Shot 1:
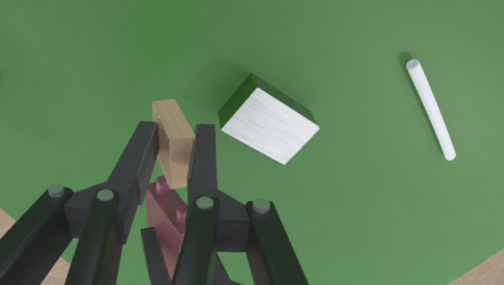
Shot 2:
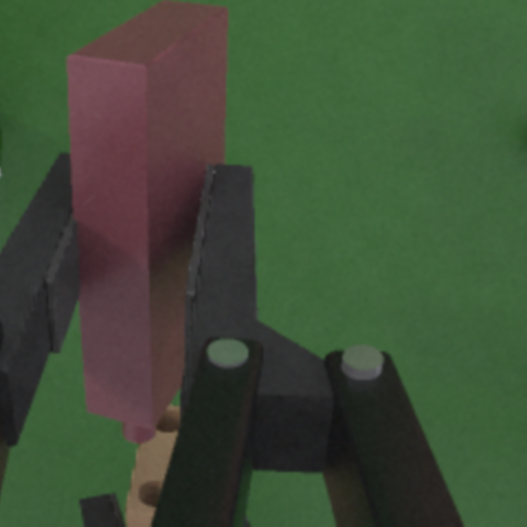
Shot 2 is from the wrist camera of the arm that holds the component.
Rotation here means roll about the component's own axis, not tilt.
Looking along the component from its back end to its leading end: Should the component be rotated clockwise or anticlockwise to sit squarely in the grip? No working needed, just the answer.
anticlockwise
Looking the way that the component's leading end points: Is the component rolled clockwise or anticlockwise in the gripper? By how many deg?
clockwise, 15°
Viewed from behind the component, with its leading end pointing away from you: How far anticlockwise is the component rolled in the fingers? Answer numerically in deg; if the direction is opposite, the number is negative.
-15
